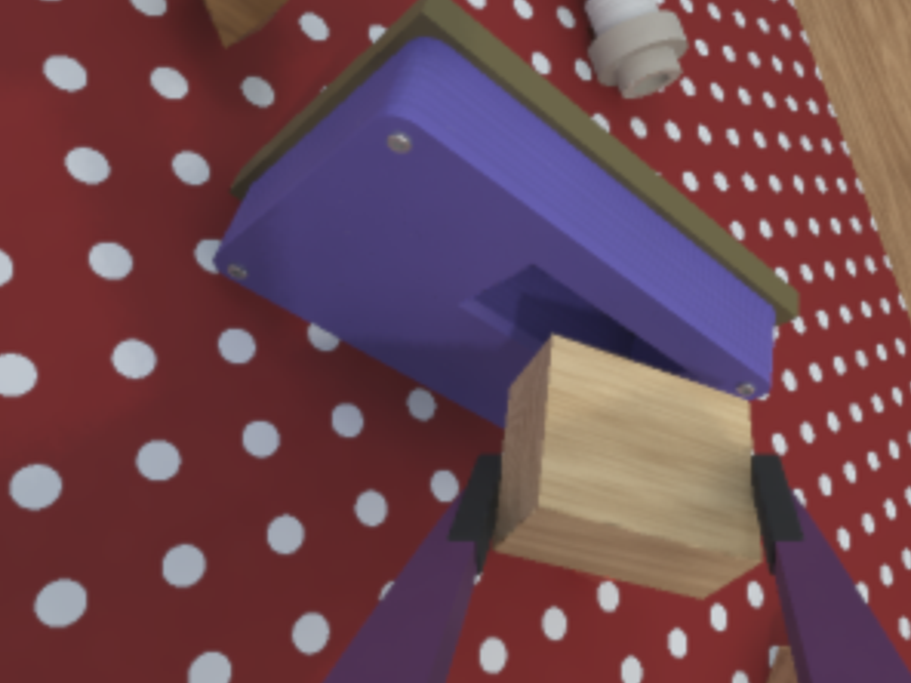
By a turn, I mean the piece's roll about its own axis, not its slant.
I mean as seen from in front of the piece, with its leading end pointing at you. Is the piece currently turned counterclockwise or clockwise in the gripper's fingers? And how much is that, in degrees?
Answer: Counterclockwise, 30°
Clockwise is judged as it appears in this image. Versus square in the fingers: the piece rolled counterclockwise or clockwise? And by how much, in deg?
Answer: Clockwise, 30°
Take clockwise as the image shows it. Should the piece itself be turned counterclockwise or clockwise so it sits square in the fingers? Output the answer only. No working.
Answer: Counterclockwise
